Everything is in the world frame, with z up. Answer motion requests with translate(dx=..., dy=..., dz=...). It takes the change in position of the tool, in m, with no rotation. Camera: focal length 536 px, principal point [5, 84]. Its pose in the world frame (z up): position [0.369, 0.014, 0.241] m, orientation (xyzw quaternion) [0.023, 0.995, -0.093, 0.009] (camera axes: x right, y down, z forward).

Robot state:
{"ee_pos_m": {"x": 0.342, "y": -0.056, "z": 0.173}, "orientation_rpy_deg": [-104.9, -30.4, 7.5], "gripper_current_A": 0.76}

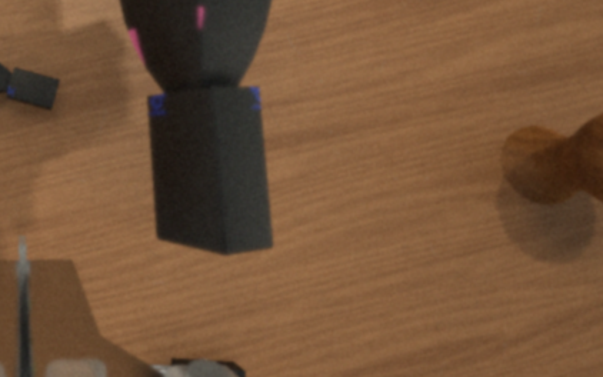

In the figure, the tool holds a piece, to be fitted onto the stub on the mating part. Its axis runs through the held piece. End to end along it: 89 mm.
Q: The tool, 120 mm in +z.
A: translate(dx=0.000, dy=0.000, dz=0.120)

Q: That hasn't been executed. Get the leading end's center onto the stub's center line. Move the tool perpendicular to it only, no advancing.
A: translate(dx=0.026, dy=-0.004, dz=-0.019)
